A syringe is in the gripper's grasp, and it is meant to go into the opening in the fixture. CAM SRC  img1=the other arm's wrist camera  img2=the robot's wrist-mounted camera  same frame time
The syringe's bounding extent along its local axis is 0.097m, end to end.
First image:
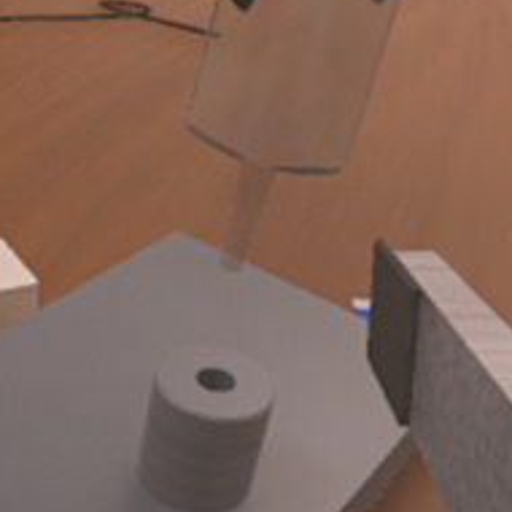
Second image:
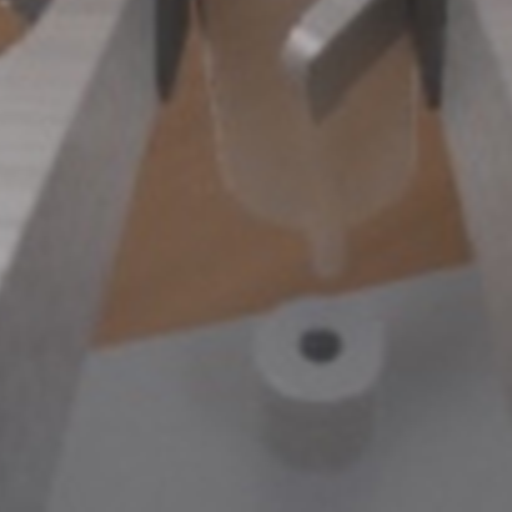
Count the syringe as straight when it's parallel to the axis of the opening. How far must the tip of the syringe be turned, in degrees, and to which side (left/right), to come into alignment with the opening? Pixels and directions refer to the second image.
5 degrees, left

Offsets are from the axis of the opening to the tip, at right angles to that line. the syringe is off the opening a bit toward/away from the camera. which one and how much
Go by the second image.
toward, 2 mm
